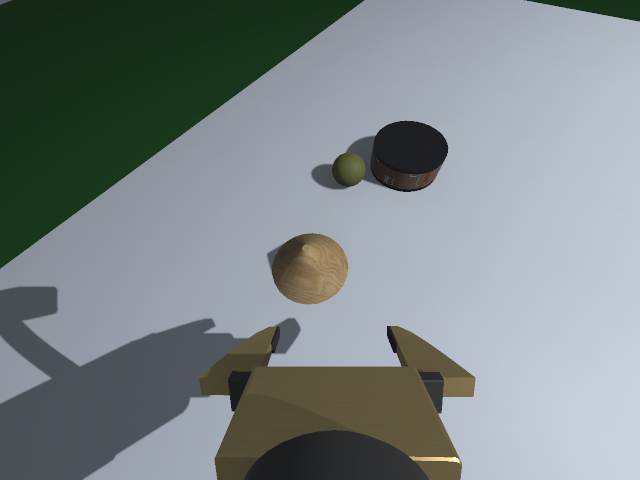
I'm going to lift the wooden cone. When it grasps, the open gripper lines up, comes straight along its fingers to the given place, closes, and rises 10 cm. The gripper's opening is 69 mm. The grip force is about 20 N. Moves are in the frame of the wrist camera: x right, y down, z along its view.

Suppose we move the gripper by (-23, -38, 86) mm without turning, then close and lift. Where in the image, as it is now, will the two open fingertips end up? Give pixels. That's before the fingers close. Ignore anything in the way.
(270, 261) and (340, 260)

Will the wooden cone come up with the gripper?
No.

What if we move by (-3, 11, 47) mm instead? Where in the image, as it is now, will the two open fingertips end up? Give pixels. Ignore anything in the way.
(284, 324) and (367, 323)

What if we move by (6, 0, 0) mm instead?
(289, 331) and (396, 330)
